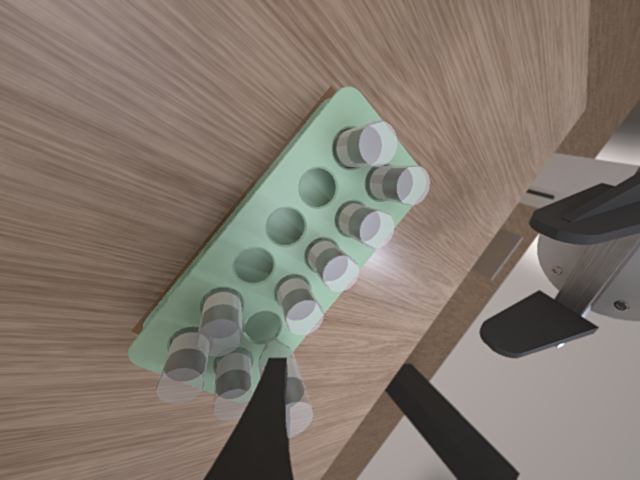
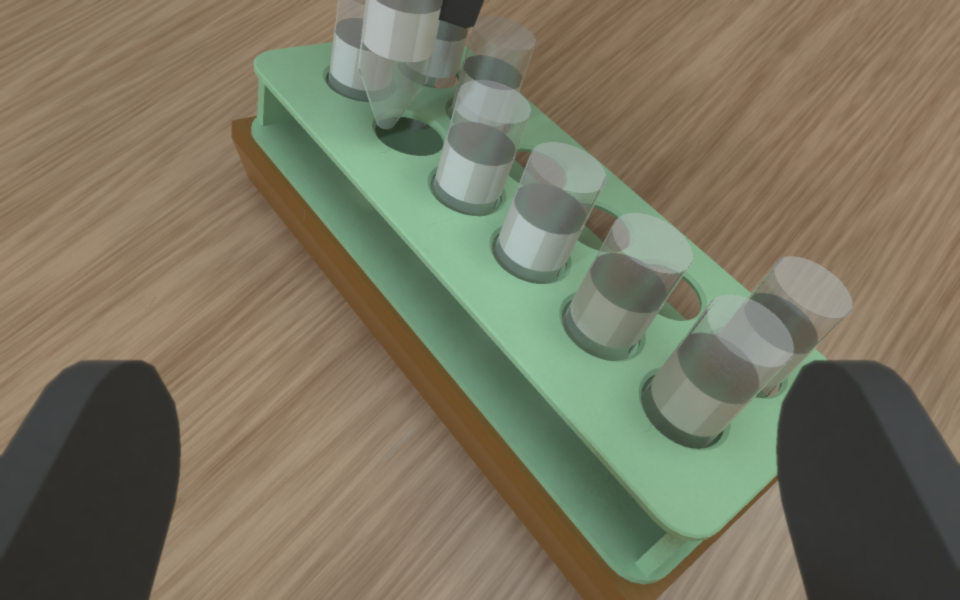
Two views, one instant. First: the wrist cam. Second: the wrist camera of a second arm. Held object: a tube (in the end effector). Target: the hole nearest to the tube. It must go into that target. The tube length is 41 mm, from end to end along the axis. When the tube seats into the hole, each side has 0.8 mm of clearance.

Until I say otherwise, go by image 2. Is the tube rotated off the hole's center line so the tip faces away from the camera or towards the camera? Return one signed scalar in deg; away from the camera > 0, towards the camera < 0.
1

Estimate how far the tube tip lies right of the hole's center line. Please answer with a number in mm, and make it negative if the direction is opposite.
-6

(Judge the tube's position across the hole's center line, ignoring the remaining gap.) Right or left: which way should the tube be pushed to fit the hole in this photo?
It should be pushed to the right.

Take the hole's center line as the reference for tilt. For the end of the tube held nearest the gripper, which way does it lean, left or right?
left

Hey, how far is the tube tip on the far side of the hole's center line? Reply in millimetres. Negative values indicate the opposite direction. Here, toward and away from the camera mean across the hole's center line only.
-2

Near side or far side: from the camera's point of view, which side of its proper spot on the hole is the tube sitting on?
Near side

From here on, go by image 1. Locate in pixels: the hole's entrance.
(263, 327)

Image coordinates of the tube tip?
(271, 339)

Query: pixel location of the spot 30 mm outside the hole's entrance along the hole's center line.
(272, 376)

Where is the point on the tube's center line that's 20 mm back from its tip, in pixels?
(279, 371)

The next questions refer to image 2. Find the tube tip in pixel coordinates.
(384, 124)

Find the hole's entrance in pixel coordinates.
(410, 131)

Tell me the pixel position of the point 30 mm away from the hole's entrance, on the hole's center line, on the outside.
(438, 9)

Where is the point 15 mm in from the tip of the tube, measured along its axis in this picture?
(394, 65)

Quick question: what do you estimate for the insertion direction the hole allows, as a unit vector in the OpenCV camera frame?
[-0.26, 0.66, 0.70]

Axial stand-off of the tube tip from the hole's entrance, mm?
2 mm

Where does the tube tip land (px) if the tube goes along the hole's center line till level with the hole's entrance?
(383, 131)

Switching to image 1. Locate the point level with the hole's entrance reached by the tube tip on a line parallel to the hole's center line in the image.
(270, 336)

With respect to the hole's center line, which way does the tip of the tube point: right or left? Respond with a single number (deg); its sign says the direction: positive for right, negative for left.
-1

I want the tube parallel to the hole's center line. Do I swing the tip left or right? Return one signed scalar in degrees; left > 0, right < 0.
-1
